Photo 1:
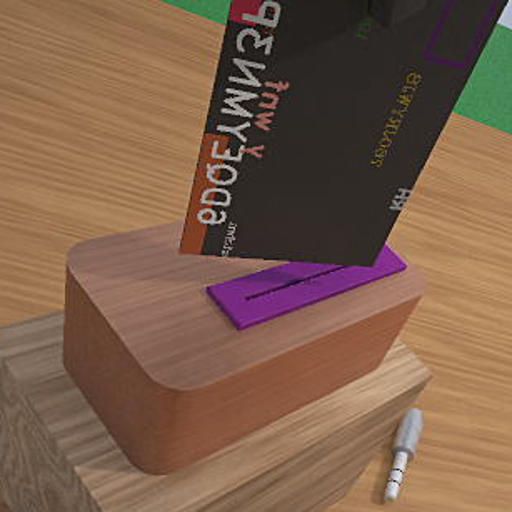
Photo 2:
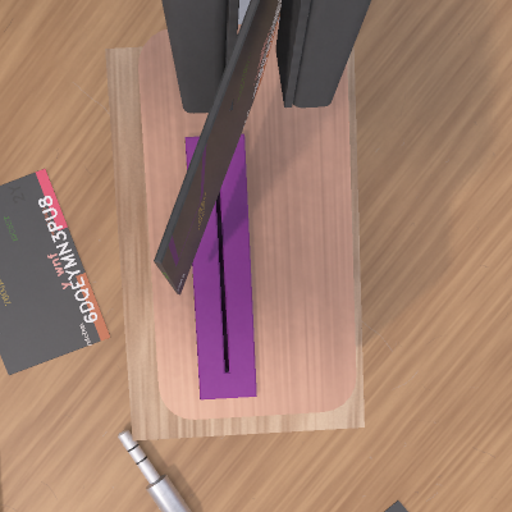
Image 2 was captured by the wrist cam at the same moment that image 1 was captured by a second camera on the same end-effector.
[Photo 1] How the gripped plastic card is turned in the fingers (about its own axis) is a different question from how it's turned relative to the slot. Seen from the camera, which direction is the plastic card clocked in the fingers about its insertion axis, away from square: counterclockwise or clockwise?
clockwise

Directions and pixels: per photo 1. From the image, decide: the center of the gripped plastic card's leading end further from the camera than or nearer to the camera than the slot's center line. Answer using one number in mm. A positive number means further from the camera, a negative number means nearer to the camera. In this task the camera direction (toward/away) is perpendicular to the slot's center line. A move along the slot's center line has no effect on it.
-14.9

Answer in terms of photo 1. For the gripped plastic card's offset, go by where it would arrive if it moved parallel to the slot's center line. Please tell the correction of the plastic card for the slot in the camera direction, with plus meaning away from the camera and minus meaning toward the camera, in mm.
+14.9 mm

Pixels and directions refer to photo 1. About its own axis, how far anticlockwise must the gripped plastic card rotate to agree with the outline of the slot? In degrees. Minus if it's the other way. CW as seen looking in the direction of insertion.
24
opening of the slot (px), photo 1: (318, 274)
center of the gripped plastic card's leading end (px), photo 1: (282, 260)
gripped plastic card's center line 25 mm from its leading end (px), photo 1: (311, 182)
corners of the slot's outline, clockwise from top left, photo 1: (247, 295), (375, 254), (377, 256), (250, 298)
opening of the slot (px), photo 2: (221, 269)
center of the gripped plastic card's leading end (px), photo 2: (218, 189)
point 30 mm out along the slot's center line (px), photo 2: (228, 258)
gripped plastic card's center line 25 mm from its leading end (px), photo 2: (223, 162)
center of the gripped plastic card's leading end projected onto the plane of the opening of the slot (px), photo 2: (216, 198)
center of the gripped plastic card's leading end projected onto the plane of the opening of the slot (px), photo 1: (271, 290)
